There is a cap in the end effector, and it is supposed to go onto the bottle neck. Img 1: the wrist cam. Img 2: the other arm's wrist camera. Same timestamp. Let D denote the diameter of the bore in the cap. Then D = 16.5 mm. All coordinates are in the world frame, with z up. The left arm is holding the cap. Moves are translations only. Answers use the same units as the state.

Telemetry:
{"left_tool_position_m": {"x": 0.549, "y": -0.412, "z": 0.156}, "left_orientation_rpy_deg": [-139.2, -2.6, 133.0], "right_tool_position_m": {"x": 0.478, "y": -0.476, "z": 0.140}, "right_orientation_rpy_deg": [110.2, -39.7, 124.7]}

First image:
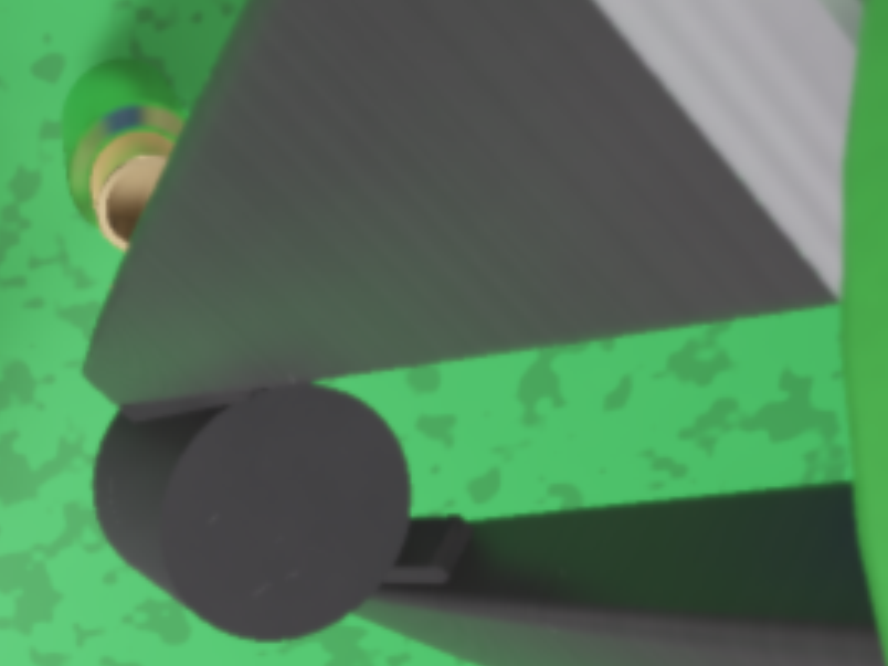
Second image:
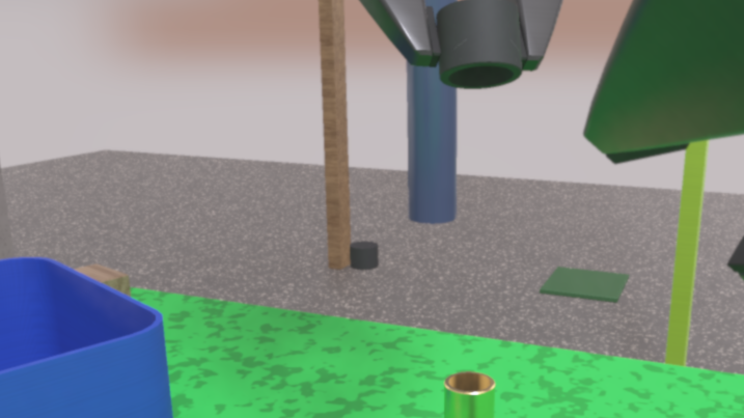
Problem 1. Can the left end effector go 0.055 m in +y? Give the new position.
{"x": 0.549, "y": -0.357, "z": 0.156}
